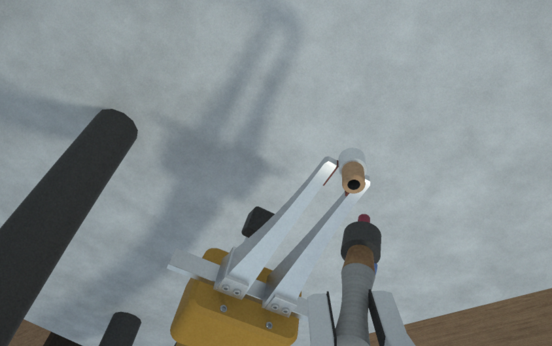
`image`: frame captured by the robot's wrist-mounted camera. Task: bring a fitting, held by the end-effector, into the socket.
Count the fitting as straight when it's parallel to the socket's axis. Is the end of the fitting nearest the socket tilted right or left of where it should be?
right

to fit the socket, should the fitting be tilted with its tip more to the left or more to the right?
left

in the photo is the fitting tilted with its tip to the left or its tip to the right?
right

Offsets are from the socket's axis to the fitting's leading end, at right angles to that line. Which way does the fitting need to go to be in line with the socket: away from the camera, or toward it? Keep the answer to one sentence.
It needs to go toward the camera.

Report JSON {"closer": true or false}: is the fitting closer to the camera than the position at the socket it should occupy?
{"closer": false}

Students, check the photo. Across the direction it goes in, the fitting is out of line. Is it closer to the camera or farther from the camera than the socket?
Farther

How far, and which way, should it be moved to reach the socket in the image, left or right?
3.3 mm left

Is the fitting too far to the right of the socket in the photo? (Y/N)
Y

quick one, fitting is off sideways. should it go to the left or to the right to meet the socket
to the left
